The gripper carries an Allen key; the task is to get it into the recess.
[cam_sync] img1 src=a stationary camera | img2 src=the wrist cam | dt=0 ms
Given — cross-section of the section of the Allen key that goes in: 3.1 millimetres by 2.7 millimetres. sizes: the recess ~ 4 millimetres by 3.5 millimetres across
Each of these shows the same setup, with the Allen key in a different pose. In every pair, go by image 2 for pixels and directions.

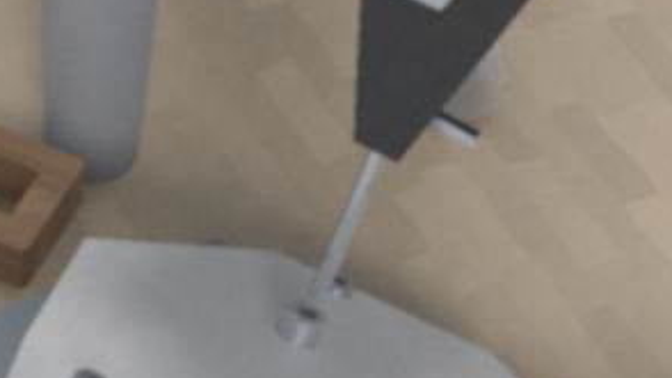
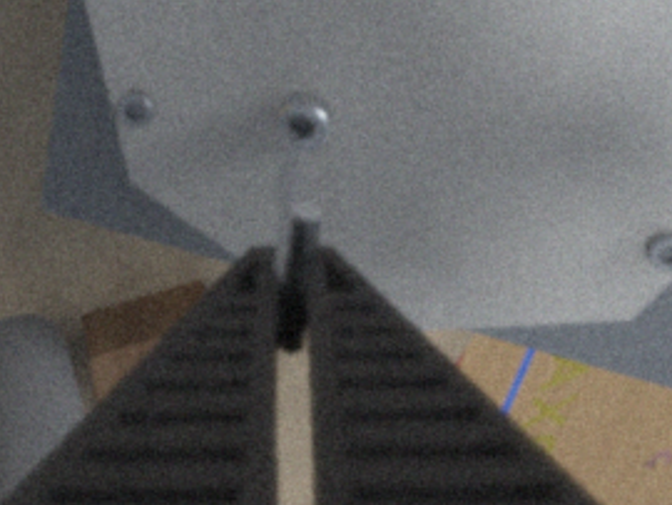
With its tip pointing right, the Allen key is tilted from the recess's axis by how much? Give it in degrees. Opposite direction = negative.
-9
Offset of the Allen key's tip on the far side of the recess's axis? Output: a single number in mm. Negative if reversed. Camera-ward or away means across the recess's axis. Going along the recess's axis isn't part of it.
+0.6
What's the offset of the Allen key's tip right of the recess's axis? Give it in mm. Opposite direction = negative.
-1.5
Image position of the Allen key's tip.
[288, 137]

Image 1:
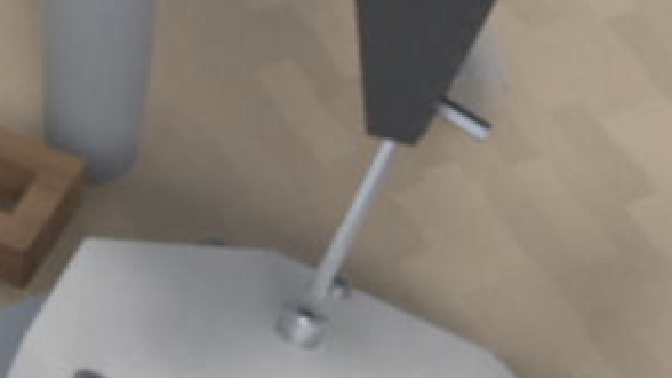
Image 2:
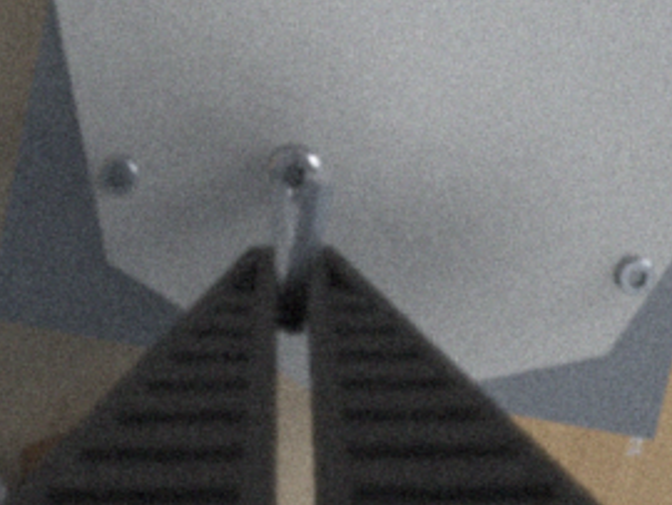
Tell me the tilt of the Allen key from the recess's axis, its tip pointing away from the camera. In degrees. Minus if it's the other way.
0
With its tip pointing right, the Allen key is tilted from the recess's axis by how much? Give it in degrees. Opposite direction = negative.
+1
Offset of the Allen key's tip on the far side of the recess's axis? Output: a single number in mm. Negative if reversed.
+0.2
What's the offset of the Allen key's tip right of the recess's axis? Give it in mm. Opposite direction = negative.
-2.5
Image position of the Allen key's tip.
[278, 187]

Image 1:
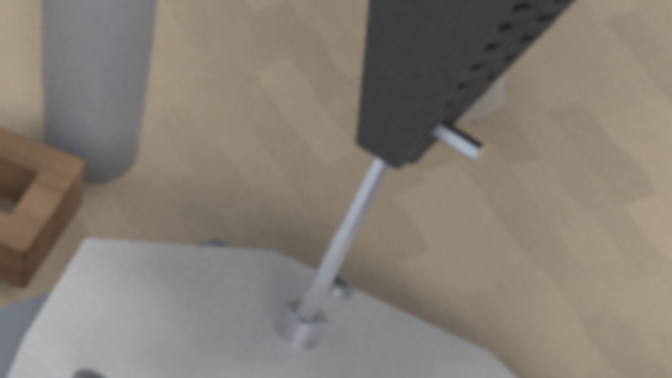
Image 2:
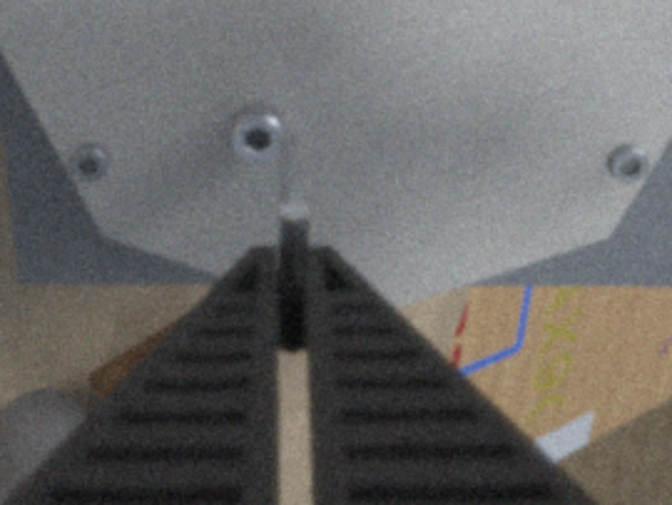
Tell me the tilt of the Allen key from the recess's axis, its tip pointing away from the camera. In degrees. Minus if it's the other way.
0
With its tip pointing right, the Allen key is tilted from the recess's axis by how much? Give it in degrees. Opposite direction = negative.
0
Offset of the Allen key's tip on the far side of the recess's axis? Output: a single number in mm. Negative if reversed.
-1.3
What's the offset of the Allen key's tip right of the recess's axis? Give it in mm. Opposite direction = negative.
+4.4
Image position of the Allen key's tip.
[288, 137]

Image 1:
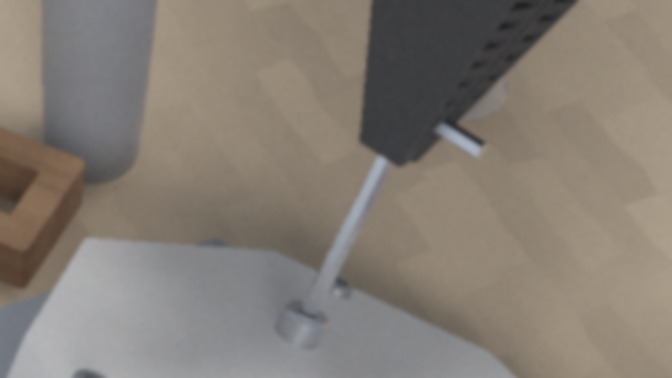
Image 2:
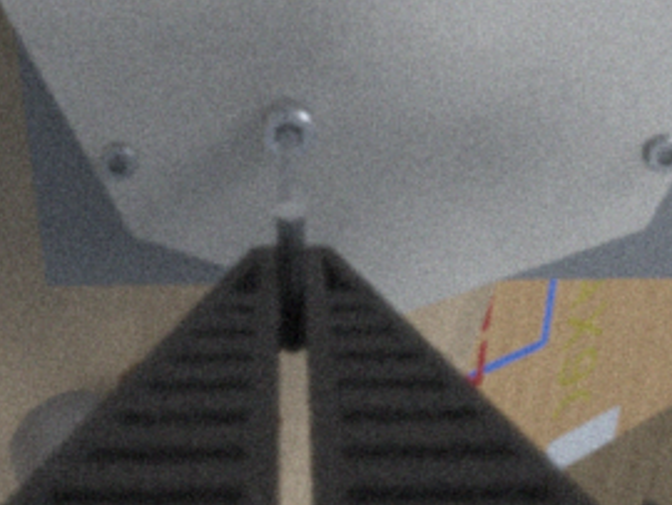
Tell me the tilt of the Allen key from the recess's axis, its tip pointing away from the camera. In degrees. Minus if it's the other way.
0
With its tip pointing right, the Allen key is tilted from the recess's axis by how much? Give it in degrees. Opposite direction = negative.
0
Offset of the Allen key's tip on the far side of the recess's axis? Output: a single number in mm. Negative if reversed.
0.0
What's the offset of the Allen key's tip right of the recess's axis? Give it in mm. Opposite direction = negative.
0.0
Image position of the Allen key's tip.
[288, 137]
